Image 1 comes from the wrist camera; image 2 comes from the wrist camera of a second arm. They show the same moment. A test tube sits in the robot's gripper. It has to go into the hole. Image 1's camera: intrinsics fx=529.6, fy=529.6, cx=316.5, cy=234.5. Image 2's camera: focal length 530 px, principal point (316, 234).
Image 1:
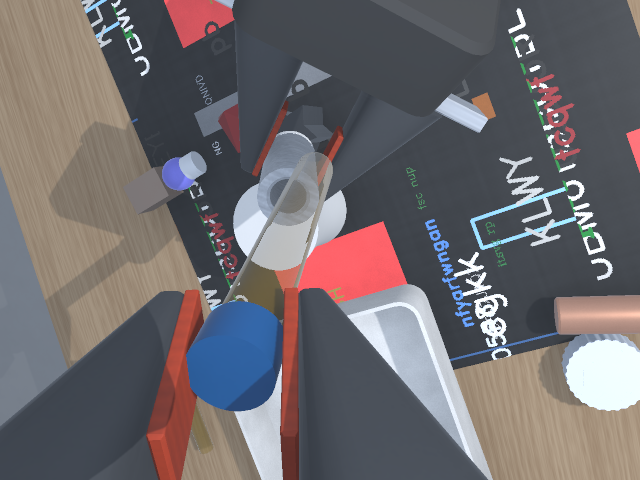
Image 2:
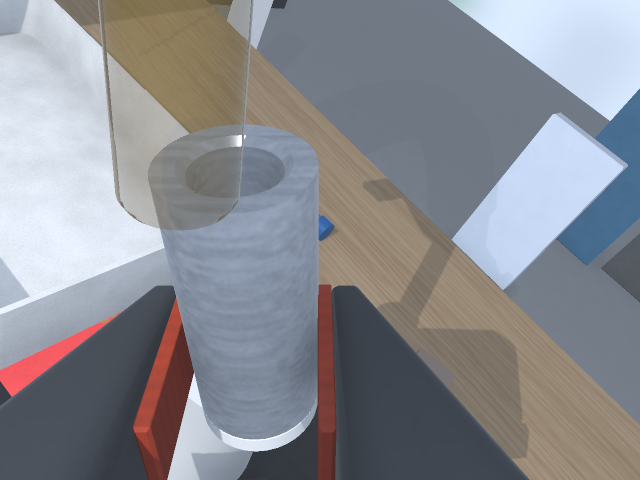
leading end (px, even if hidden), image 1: (315, 168)
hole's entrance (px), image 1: (288, 197)
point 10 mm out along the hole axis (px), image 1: (287, 208)
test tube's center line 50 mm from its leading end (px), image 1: (288, 233)
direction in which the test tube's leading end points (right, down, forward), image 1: [0.12, -0.41, 0.90]
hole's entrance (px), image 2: (234, 163)
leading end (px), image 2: (179, 199)
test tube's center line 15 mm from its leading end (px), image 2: (178, 40)
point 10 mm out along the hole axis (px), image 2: (225, 86)
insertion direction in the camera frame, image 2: [0.00, 0.78, 0.63]
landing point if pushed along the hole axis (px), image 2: (187, 236)
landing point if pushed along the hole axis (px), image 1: (314, 164)
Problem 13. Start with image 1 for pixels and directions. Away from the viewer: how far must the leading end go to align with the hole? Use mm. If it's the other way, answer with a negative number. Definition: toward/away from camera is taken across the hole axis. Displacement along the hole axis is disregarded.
11.3
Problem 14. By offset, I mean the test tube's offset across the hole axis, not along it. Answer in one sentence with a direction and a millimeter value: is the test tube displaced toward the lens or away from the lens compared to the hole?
It is displaced 11.3 mm toward the lens.
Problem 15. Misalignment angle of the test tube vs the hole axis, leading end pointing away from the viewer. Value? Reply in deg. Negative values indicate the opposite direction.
0
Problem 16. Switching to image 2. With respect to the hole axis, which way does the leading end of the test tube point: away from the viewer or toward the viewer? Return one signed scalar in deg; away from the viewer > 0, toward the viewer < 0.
-1
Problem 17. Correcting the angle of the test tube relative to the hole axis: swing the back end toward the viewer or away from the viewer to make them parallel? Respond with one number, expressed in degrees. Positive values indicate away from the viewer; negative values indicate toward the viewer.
-1
